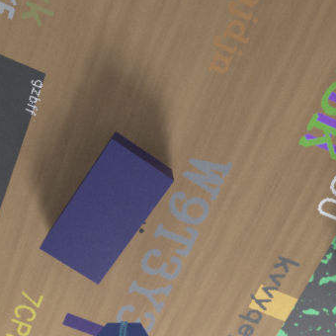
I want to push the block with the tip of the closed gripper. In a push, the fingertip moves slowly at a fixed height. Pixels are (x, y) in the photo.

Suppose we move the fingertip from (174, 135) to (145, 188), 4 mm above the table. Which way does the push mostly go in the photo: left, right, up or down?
down

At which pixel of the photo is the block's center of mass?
(106, 208)

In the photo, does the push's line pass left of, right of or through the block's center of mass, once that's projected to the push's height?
Right of it

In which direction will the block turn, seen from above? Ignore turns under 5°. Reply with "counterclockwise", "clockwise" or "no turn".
clockwise
